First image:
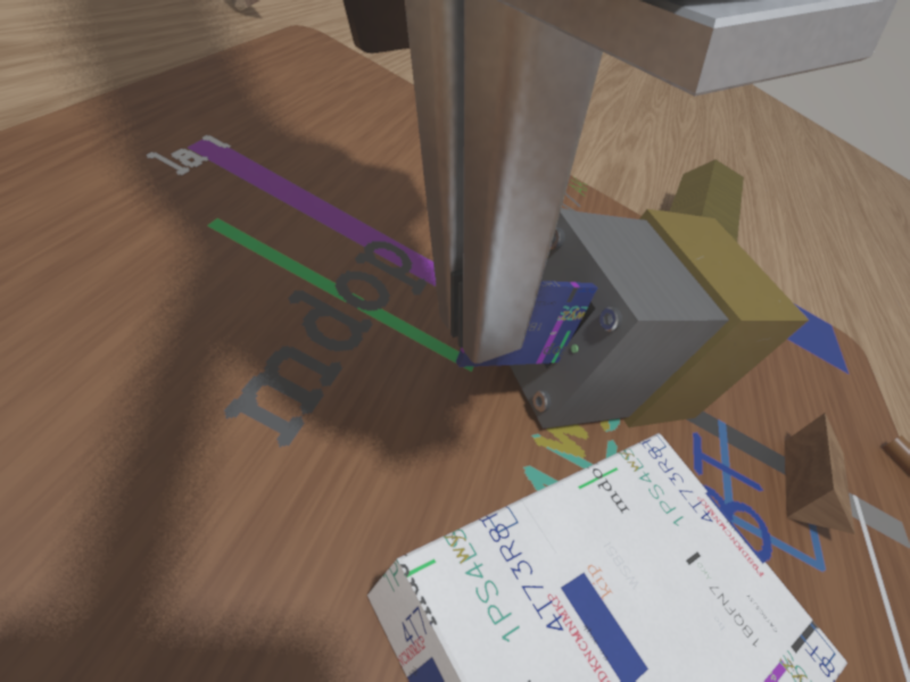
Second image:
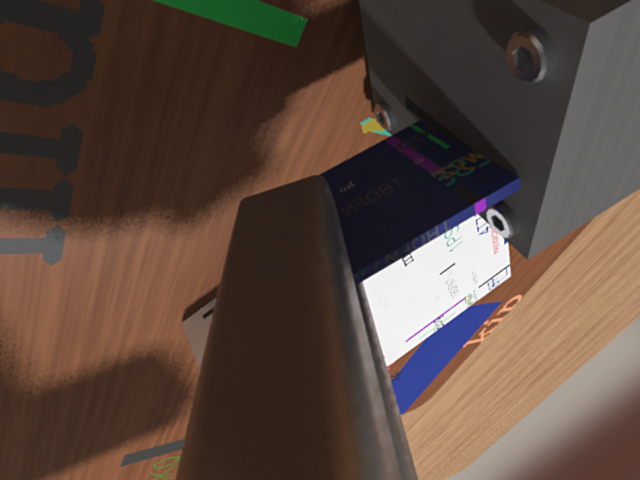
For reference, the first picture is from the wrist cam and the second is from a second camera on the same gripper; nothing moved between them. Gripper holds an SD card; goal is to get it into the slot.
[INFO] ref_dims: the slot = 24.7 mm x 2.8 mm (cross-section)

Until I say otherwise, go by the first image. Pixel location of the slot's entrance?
(567, 336)
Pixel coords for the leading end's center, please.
(575, 324)
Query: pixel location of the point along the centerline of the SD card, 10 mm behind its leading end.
(546, 324)
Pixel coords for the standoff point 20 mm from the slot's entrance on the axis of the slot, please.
(507, 338)
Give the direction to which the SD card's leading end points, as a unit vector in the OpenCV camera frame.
[0.85, -0.02, 0.53]
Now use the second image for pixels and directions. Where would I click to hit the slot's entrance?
(448, 136)
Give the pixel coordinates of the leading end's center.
(465, 150)
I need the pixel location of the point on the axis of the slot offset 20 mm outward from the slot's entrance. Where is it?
(346, 194)
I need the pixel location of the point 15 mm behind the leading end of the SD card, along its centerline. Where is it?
(386, 194)
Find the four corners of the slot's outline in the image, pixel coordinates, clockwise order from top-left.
(405, 95), (501, 172), (499, 185), (405, 107)
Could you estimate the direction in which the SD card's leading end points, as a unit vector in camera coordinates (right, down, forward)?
[0.86, -0.49, 0.14]
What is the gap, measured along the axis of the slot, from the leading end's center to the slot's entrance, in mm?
0
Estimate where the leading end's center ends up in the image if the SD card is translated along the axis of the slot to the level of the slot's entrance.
(466, 149)
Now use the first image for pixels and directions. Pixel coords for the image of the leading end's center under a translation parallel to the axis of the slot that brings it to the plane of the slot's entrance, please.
(576, 324)
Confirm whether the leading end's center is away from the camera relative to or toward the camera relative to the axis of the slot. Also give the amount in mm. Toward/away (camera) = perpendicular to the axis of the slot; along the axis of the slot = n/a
3 mm toward
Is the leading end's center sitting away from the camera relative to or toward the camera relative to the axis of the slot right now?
Toward
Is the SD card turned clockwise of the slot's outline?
No.
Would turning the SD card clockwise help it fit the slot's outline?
Yes.
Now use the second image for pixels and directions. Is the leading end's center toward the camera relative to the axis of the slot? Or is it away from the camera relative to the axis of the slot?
Toward
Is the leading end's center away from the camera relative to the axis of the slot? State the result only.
No
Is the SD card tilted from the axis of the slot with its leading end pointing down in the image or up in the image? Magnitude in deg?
1° down
